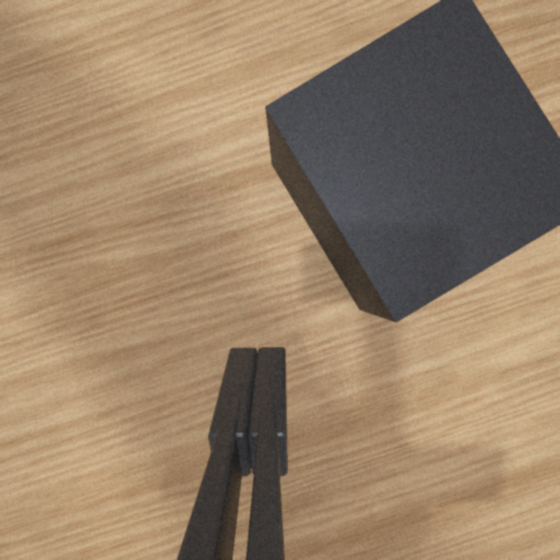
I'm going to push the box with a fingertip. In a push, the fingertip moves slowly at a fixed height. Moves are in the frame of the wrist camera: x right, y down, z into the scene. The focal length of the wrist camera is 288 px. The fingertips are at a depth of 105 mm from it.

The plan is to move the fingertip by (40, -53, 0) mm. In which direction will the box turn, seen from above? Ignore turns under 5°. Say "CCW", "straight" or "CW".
straight
